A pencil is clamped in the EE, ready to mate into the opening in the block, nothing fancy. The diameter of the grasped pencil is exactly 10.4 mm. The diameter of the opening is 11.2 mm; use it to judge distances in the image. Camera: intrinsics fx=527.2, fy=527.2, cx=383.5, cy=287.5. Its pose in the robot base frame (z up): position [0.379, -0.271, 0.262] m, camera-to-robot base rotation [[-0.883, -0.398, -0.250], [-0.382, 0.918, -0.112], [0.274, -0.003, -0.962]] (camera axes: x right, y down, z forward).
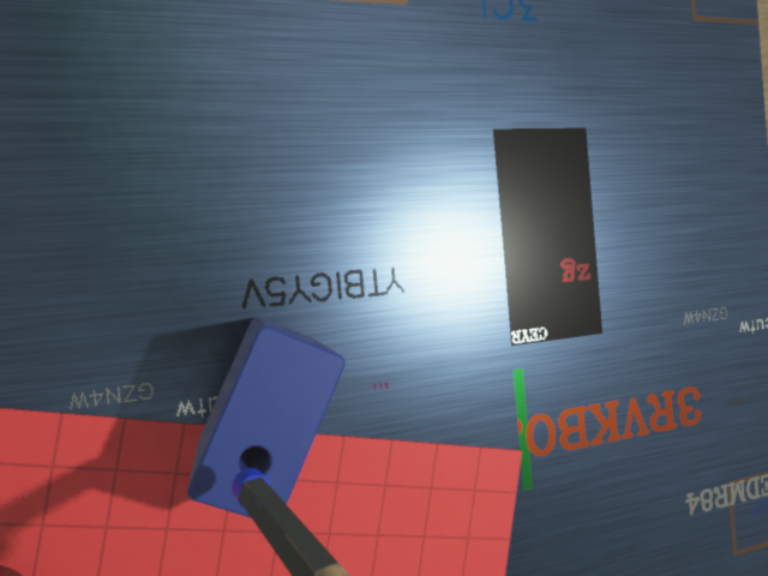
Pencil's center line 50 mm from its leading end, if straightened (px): [252, 561]
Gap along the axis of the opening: 22.3 mm
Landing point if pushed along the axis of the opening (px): [245, 461]
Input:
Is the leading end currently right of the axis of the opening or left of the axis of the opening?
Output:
Left
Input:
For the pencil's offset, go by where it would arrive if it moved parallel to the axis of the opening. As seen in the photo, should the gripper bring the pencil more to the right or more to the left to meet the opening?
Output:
It should bring it more to the right.
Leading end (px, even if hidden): [247, 483]
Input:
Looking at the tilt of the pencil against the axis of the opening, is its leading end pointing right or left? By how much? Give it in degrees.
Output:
Left, 14 degrees
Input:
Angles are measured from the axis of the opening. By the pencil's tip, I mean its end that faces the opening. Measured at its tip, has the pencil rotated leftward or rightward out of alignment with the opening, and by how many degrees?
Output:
Leftward, 14°
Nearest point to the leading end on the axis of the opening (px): [257, 484]
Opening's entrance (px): [254, 462]
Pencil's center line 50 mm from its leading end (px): [304, 555]
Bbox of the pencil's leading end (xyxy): [233, 470, 260, 497]
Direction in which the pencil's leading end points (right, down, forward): [-0.49, -0.01, 0.87]
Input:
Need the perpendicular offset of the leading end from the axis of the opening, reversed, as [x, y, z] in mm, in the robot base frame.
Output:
[-3.2, -0.8, 0.0]
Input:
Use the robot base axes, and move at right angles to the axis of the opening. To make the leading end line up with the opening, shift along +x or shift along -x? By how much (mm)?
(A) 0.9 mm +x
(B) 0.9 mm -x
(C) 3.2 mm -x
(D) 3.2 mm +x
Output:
C
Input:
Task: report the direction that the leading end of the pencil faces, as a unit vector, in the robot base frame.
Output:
[0.22, 0.08, -0.97]
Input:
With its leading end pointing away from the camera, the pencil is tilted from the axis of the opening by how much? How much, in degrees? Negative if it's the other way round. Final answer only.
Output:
-2
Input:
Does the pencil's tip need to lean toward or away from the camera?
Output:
It needs to lean away from the camera.
